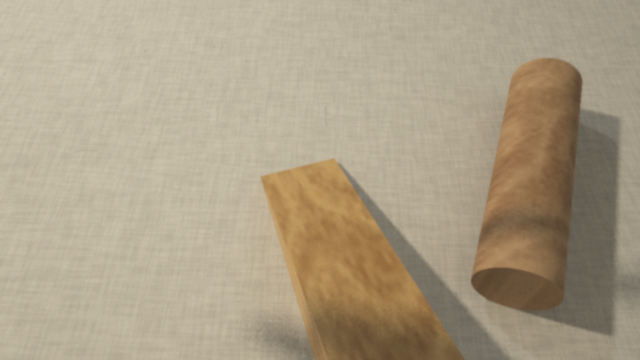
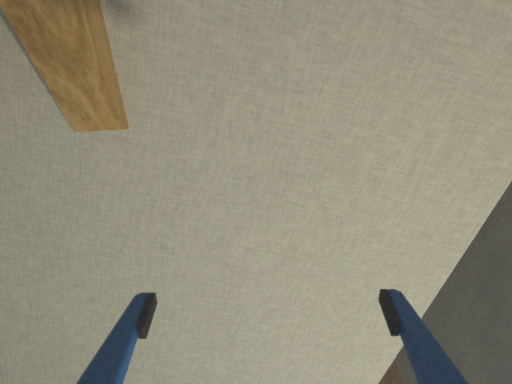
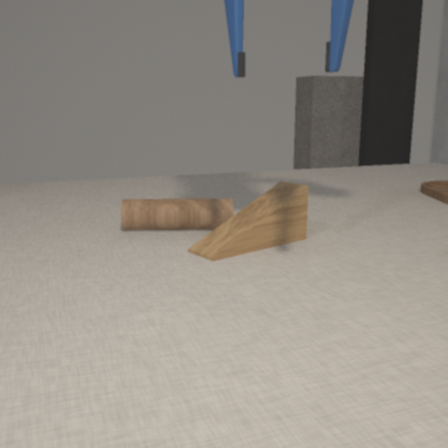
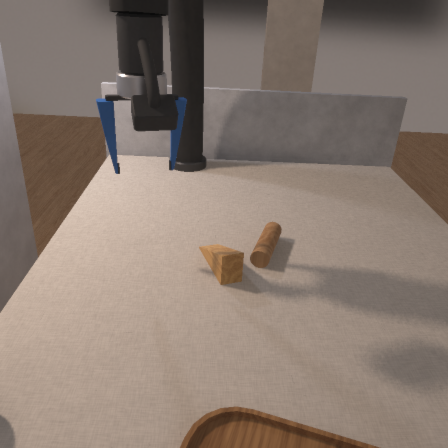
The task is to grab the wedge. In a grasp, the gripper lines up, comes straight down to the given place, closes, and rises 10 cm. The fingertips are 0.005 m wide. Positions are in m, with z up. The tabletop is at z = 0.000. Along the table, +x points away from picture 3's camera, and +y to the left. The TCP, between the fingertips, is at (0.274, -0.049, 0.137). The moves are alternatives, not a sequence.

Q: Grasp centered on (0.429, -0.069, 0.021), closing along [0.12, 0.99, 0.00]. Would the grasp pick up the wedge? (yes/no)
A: no

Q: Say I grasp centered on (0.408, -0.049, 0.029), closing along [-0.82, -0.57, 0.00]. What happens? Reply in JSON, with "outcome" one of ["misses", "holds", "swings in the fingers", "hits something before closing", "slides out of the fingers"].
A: {"outcome": "holds"}

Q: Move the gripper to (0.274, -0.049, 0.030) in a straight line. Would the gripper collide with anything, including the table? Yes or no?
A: No
